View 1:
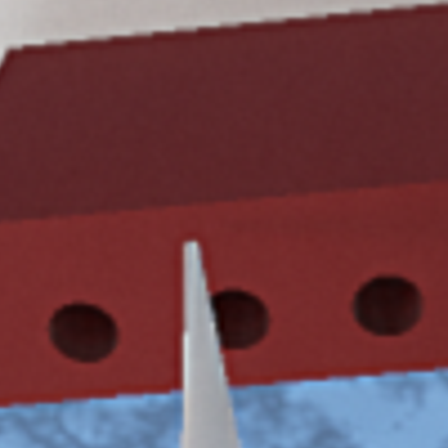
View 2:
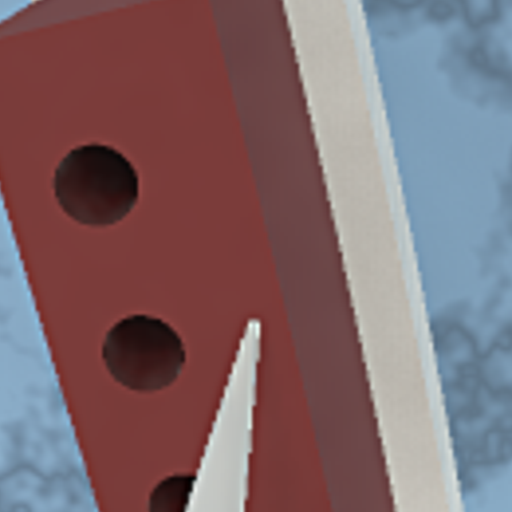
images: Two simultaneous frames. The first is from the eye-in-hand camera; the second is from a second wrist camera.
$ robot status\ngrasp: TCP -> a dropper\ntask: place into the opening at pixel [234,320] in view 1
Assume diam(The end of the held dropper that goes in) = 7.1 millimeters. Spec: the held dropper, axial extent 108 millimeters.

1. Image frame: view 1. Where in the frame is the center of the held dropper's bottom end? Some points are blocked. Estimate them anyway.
[192, 246]
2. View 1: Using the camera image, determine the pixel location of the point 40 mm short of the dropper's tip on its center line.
[209, 427]
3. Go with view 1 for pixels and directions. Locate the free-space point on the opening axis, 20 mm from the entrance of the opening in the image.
[225, 401]
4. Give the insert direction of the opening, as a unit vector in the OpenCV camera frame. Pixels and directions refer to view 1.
[0.00, -0.64, 0.77]
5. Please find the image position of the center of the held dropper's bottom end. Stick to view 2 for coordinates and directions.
[253, 326]
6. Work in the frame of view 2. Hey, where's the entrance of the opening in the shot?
[143, 354]
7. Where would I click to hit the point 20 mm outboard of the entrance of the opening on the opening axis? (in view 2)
[112, 422]
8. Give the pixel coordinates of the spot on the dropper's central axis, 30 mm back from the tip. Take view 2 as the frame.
[224, 470]
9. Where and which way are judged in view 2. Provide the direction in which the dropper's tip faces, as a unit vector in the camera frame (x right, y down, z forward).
[0.13, -0.63, 0.76]
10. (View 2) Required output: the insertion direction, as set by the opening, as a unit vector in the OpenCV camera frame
[0.15, -0.53, 0.84]
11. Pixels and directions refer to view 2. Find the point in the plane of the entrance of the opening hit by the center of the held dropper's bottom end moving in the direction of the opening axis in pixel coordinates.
[258, 309]
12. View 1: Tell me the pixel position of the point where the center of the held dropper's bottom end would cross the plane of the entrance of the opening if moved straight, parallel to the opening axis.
[195, 225]
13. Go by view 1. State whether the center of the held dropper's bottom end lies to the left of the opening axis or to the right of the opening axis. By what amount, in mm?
left, 7.1 mm
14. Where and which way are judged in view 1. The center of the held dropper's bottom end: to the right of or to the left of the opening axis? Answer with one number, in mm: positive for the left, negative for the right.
7.1
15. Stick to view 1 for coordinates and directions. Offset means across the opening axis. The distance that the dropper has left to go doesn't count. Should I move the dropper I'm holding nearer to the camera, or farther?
I should move it farther.
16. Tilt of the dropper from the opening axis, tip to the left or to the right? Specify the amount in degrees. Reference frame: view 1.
left, 7°
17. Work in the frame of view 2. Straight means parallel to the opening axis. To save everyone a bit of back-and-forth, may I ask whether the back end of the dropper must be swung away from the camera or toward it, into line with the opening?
Toward
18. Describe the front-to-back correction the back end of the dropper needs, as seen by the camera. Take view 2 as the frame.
Leaning toward the camera
